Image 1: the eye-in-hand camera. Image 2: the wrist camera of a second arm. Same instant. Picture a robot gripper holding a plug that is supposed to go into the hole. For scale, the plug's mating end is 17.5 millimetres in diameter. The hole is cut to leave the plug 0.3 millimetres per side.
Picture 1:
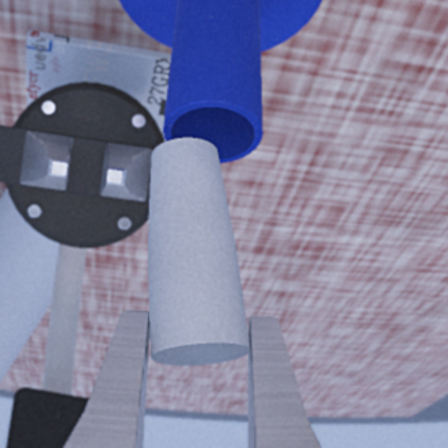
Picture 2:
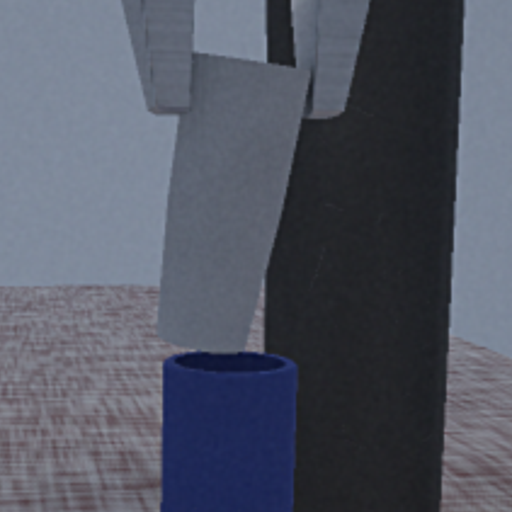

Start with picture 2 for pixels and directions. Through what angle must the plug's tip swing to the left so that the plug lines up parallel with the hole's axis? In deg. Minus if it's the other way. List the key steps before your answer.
Tip at (200, 339)
30 mm back along its center line: (233, 150)
If it were straight, that would be at (204, 147)
The difference has a component of 29.3 px to the right
At about 6.56 px/mm, that's 29.3 / 6.56 = 4.5 mm
Its tail end leans asin(4.5 / 30) = 9° that way, so its tip points to the left
Answer: -9

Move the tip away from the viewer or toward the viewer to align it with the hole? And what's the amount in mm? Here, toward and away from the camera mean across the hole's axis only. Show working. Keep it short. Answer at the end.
Picture 2: tip at (200, 339), hole at (229, 361)
Picture 1: tip at (184, 155), hole at (212, 134)
Let g be the gap along the axis, d the offset away from picture 2's camera, and s the offset to the right in picture 2
s ≈ -4.7 mm
In picture 2 it looks 3.3 mm out along the axis: 0.98 g + 0.19 d = 3.3
In picture 1 it looks 4.7 mm out along the axis: 0.78 g - 0.59 d + 0.21 s = 4.7
Solving: g = 4.2 mm, d = -4.1 mm
Answer: away, 4.1 mm

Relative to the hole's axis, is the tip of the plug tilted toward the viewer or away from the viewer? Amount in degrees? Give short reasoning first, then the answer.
If it were straight, the plug would be seen about 80° from end-on
It's seen about 76° from end-on
Its tail end leans 80 - 76 = 4° toward the viewer, so its tip points away from the viewer
Answer: away, 4°
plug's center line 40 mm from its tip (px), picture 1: (199, 338)
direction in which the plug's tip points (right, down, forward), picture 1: [-0.11, -0.83, 0.54]
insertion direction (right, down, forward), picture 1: [0.00, -0.76, 0.65]
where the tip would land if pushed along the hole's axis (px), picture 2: (200, 365)
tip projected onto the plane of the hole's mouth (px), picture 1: (185, 140)
